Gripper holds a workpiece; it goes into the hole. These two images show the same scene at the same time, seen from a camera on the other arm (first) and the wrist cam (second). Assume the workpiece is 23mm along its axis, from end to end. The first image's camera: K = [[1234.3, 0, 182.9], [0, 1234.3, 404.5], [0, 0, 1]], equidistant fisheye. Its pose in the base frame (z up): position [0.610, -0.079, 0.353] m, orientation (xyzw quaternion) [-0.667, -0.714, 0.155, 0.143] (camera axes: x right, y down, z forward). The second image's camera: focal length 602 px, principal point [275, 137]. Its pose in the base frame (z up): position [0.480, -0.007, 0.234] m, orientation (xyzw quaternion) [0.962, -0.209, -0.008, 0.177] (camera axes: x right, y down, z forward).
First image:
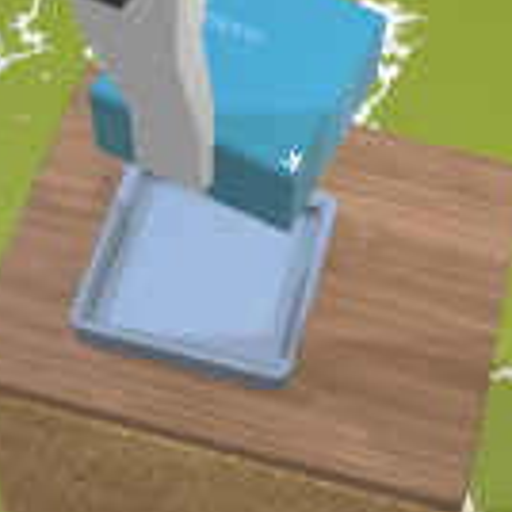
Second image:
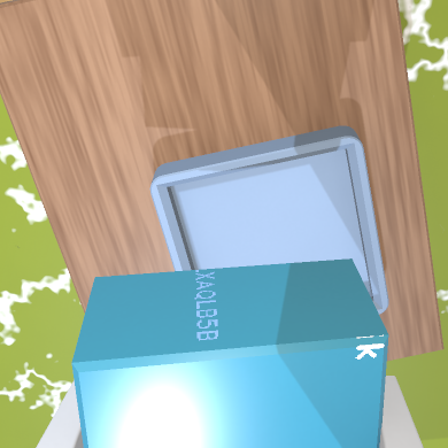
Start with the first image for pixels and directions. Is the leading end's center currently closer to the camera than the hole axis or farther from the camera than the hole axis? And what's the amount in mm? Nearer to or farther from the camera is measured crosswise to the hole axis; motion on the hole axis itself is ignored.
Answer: 9.6 mm farther

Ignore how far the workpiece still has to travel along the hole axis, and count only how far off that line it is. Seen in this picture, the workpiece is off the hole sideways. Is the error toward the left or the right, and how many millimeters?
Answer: Toward the right, 6.1 mm

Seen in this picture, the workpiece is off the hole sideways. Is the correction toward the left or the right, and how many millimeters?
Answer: Toward the left, 6.1 mm

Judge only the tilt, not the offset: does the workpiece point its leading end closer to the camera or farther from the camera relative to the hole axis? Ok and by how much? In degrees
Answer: 4° farther

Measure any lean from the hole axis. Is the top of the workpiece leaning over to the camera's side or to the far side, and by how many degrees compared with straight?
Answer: To the camera's side, 4 degrees.

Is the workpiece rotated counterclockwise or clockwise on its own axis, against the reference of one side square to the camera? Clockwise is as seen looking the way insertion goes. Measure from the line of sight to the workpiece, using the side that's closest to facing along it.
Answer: Clockwise

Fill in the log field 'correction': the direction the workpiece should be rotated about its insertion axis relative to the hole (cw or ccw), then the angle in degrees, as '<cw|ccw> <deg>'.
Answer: ccw 12

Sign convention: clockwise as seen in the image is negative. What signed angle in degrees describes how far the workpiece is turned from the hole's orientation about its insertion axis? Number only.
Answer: -12
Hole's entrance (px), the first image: [207, 256]
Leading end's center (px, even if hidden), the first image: [239, 113]
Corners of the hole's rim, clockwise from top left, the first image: [144, 161], [321, 203], [276, 362], [86, 314]
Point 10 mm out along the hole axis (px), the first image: [207, 234]
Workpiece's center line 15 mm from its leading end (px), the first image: [240, 72]
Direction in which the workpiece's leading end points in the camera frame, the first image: [0.03, 0.35, 0.94]
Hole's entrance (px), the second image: [275, 250]
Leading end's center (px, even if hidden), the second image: [229, 368]
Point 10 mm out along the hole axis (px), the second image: [277, 271]
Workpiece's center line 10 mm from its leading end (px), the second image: [233, 408]
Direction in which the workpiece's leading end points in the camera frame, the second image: [-0.13, -0.33, 0.93]
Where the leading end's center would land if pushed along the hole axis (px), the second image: [232, 246]
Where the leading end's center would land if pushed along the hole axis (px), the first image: [233, 224]

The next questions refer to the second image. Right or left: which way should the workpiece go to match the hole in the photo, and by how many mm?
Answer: Right, 11.2 mm

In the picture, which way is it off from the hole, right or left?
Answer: left
